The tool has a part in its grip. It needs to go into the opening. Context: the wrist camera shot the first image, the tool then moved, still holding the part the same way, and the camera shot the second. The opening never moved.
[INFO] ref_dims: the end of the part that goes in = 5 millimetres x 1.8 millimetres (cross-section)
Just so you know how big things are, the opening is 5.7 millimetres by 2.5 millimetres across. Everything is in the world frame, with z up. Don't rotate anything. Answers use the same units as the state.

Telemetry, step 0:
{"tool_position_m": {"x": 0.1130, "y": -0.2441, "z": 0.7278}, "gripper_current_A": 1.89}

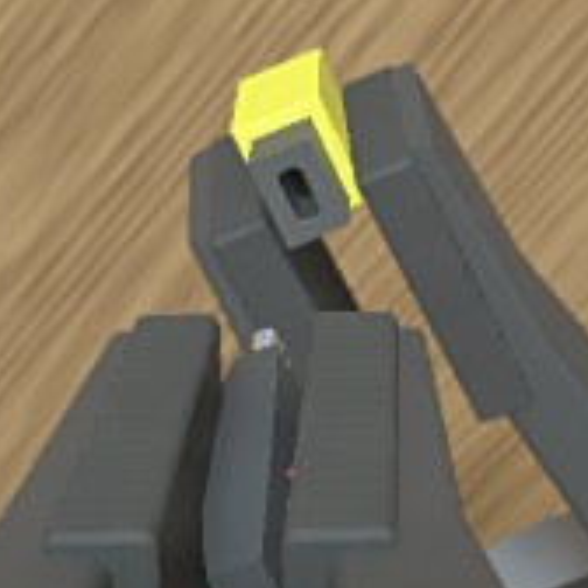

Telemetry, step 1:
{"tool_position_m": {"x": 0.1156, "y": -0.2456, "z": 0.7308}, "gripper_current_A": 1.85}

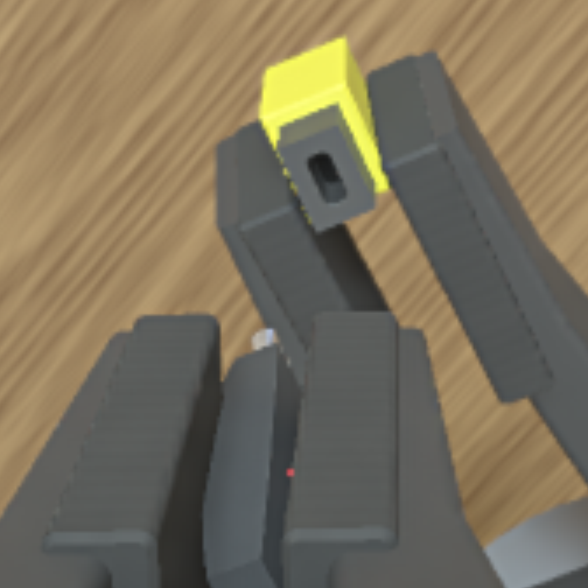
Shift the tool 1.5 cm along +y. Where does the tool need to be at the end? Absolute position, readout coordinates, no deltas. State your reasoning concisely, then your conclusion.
Now at {"x": 0.1156, "y": -0.2456, "z": 0.7308}
Move by {"x": 0.0000, "y": 0.0150, "z": 0.0000}
x: 0.1156 + 0.0000 = 0.1156
y: -0.2456 + 0.0150 = -0.2306
z: 0.7308 + 0.0000 = 0.7308
Final answer: {"x": 0.1156, "y": -0.2306, "z": 0.7308}
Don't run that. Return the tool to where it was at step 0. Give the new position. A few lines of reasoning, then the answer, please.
Now at {"x": 0.1156, "y": -0.2456, "z": 0.7308}
Move by {"x": -0.0026, "y": 0.0015, "z": -0.0030}
x: 0.1156 - 0.0026 = 0.1130
y: -0.2456 + 0.0015 = -0.2441
z: 0.7308 - 0.0030 = 0.7278
Final answer: {"x": 0.1130, "y": -0.2441, "z": 0.7278}
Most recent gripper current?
1.85 A
